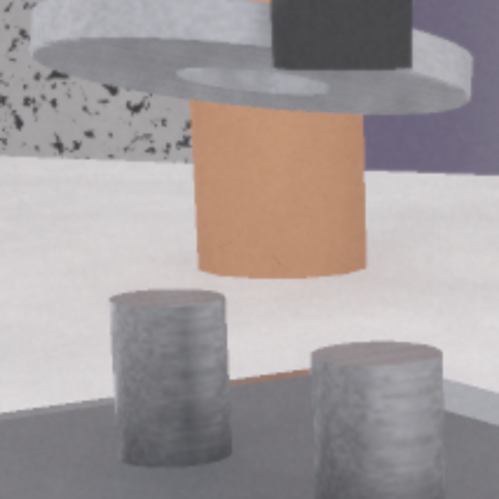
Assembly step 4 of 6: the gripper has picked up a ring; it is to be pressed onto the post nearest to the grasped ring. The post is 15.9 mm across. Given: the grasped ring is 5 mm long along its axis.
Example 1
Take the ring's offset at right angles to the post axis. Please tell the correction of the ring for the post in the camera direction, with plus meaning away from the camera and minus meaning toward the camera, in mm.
+10.6 mm
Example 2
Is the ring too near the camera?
Yes
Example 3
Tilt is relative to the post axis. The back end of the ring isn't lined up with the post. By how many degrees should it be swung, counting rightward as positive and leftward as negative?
-5°
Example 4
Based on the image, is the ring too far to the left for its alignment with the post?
Yes
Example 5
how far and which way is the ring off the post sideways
12.8 mm left
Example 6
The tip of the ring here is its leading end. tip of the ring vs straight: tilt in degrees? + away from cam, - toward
-11°
